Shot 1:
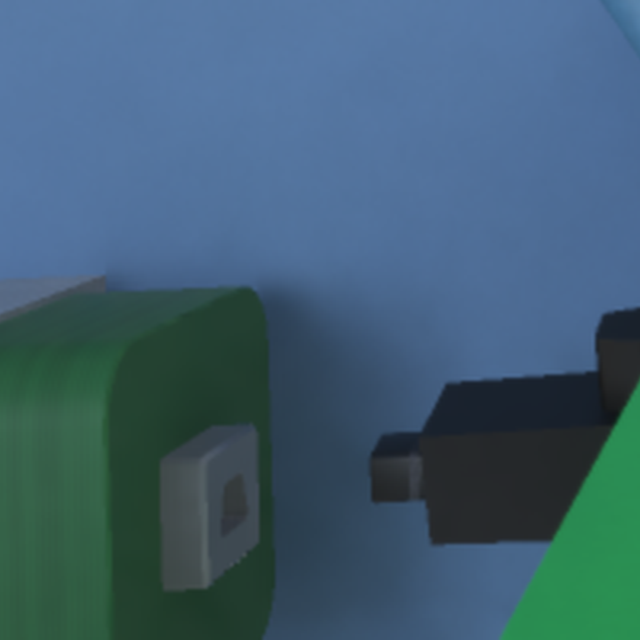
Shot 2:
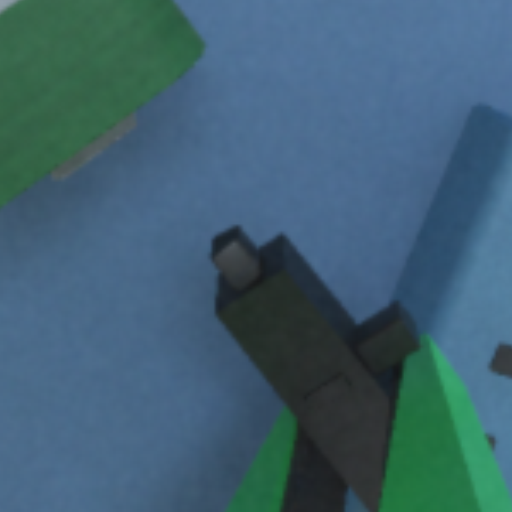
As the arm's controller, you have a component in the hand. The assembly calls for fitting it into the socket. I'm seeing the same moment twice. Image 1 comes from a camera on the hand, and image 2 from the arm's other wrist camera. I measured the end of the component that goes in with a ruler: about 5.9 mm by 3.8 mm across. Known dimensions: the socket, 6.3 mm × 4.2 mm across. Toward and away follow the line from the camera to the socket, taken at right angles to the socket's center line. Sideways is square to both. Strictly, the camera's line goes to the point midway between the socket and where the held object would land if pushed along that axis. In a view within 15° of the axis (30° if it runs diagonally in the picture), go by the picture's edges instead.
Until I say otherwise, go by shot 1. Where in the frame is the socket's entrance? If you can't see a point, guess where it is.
(234, 503)
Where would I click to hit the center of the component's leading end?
(378, 465)
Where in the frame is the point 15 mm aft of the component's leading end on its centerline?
(566, 455)
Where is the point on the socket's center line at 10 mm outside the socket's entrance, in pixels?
(351, 498)
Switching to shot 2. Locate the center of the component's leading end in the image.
(224, 240)
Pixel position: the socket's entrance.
(94, 141)
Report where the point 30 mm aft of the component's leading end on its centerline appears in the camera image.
(374, 429)
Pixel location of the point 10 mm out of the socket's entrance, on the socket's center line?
(147, 208)
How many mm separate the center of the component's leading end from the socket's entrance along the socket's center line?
15.2 mm
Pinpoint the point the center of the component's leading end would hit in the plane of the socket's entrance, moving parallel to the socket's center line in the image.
(141, 132)
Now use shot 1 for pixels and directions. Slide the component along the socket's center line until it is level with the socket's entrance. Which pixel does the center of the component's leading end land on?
(187, 473)
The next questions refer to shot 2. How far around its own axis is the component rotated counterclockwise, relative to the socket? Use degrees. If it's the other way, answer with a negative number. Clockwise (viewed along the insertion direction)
14
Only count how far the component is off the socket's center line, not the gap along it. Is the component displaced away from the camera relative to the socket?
No
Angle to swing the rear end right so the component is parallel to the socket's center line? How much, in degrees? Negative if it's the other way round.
-1
